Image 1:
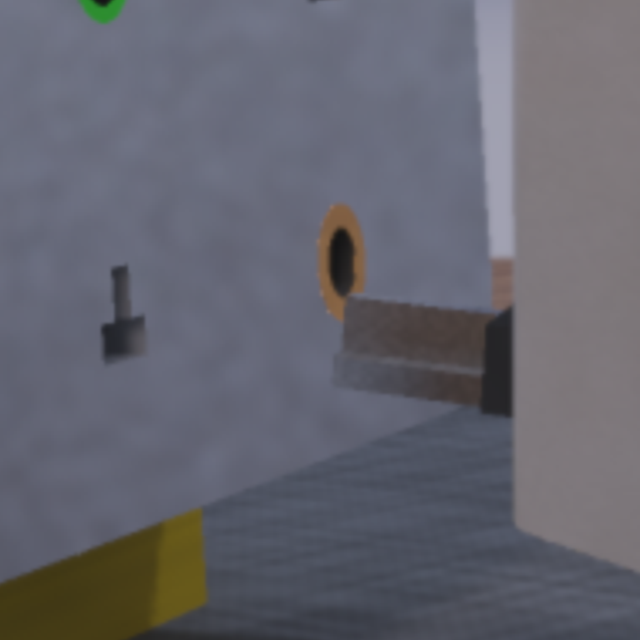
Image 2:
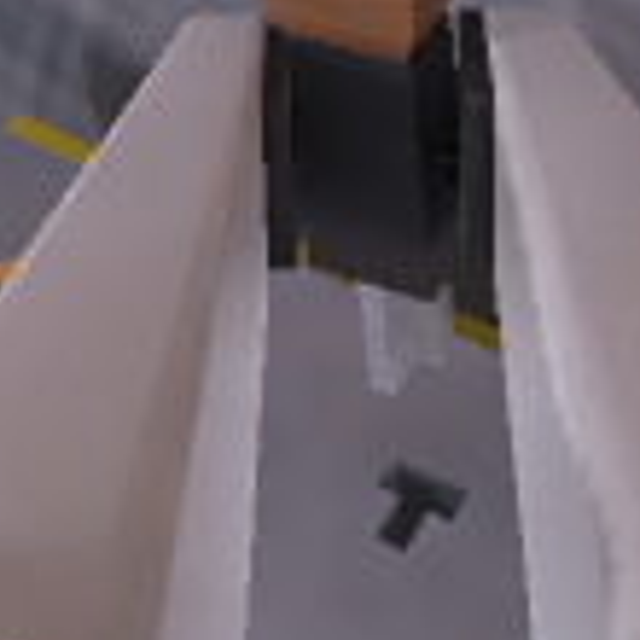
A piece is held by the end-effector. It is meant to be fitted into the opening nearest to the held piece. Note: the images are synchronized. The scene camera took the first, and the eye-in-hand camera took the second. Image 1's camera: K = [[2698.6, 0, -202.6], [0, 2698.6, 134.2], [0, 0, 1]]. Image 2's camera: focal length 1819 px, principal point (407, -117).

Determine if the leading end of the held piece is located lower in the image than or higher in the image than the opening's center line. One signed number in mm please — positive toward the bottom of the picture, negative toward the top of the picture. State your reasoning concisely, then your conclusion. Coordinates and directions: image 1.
Tip at (345, 336), opening at (122, 313)
Gap along the axis ≈ 17.2 mm
Pushed straight in, it lands at (133, 336)
Its miss has a component of 23.7 px toward the bottom of the picture
Scale that way ≈ 13.22 px/mm
Offset = 23.7 / 13.22 = 1.8 mm
So: 1.8
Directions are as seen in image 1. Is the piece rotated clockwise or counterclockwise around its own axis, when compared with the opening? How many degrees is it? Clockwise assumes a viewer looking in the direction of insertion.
3° counterclockwise
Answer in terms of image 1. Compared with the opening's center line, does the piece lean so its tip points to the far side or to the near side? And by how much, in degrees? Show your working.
If it were straight, the piece would be seen about 67° from end-on
It's seen about 76° from end-on
Its back end leans 76 - 67 = 9° to the far side, so its tip points to the near side
So: 9° to the near side
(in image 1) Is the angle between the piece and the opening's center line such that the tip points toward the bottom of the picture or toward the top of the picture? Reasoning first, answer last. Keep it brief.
Tip at (345, 336)
10 mm back along its center line: (484, 353)
If it were straight, that would be at (479, 335)
The difference has a component of 18.3 px toward the bottom of the picture
At about 14.2 px/mm, that's 18.3 / 14.2 = 1.3 mm
Its back end leans asin(1.3 / 10) = 7° that way, so its tip points toward the top of the picture
So: Up
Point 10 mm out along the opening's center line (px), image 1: (244, 312)
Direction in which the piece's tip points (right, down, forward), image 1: [-0.89, -0.09, 0.44]
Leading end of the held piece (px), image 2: (400, 364)
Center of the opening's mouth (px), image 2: (411, 508)
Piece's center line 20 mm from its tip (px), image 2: (379, 163)
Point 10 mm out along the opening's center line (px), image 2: (407, 443)
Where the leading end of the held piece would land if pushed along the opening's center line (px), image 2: (406, 481)
